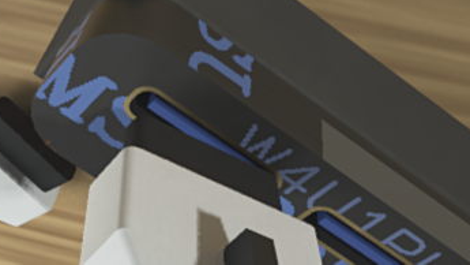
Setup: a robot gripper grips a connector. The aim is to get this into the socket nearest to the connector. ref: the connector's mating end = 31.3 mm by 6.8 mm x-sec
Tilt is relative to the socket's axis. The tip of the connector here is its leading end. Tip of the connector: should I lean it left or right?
Right.
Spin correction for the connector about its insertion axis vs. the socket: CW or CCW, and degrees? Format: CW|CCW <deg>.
CW 2.0
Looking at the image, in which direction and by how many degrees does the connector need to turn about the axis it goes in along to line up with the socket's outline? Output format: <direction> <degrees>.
clockwise 2.0
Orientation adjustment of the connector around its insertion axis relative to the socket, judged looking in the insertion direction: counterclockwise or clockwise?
clockwise
